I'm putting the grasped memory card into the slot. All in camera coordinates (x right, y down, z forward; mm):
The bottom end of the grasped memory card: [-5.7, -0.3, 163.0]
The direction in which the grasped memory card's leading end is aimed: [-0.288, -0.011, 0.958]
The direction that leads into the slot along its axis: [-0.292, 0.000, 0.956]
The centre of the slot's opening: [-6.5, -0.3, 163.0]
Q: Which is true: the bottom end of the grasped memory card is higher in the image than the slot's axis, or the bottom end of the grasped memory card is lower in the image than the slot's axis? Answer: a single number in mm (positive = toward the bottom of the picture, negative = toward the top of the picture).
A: 0
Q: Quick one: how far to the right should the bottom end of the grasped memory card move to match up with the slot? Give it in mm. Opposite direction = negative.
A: -1
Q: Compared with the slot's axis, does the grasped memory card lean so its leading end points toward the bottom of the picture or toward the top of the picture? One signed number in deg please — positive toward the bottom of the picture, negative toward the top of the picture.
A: -1
